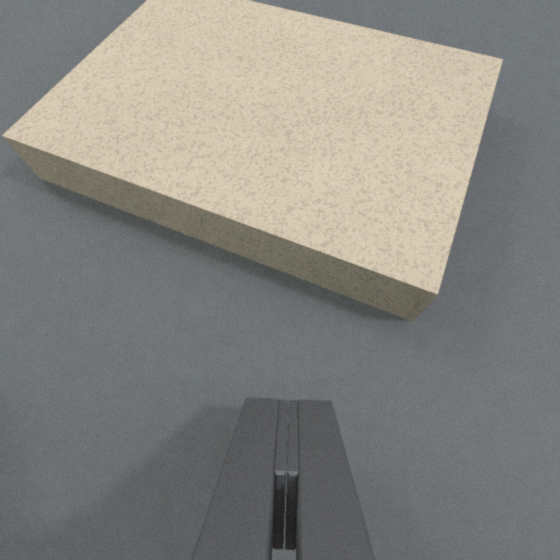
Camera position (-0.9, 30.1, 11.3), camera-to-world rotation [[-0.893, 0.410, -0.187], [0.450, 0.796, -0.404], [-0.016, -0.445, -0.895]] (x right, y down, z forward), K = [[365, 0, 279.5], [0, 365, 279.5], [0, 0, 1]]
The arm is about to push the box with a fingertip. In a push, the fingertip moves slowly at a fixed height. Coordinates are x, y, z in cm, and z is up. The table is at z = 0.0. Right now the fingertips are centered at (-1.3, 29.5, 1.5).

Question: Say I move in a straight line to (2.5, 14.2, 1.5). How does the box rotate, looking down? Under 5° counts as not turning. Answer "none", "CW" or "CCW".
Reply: CW

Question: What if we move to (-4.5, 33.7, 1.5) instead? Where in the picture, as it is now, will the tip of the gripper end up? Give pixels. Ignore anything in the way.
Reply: (505, 544)

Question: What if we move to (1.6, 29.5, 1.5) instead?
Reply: (178, 488)
